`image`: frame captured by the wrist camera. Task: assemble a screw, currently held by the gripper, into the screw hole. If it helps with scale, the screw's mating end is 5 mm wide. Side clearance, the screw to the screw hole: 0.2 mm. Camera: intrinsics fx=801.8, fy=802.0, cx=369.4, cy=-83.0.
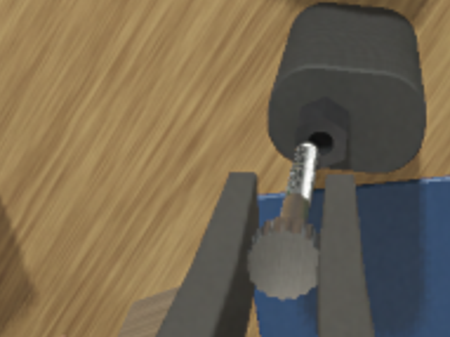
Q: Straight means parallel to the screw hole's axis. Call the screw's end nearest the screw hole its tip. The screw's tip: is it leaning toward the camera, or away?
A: away
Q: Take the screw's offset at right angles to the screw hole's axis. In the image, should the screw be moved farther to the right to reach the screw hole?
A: Yes
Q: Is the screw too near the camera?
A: No
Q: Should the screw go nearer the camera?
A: Yes
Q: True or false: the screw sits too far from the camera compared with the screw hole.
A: True
